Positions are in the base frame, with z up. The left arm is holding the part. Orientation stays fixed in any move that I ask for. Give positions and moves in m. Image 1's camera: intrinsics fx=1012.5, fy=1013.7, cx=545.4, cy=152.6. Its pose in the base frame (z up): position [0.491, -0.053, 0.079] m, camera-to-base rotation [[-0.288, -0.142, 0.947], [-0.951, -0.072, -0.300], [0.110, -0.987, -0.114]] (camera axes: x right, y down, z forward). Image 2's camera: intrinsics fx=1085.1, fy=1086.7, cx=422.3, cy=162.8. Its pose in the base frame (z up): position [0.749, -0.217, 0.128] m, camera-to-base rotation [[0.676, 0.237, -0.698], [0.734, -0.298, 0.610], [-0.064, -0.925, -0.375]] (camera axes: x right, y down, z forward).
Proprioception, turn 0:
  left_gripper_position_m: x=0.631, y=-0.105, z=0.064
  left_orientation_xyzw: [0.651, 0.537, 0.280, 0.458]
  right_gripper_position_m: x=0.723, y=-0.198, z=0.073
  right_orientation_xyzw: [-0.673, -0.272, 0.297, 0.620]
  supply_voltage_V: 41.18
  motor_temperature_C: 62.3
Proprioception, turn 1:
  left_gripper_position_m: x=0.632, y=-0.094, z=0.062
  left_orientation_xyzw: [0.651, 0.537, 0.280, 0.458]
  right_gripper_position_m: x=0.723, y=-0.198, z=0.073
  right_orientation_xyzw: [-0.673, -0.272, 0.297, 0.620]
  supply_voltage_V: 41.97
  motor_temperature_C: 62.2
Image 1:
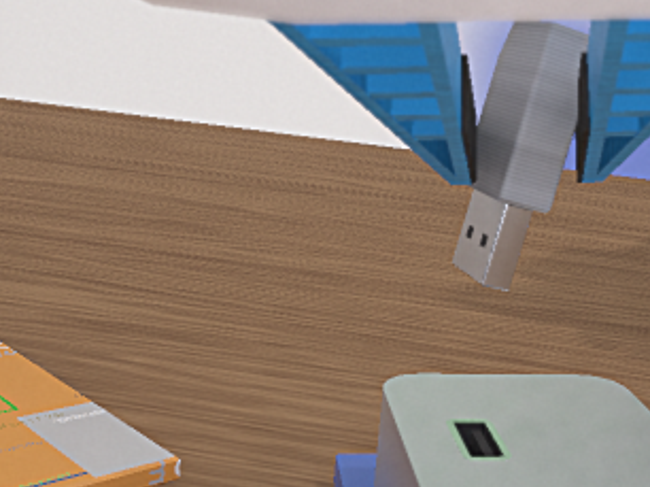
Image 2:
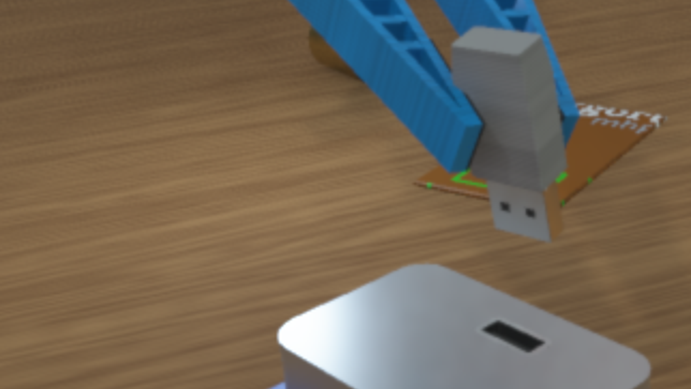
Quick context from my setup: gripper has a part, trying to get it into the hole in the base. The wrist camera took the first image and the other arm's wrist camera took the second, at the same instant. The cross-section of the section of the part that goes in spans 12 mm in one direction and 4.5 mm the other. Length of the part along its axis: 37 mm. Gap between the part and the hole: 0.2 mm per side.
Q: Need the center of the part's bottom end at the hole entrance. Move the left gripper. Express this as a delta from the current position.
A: x=-0.004, y=-0.001, z=-0.023
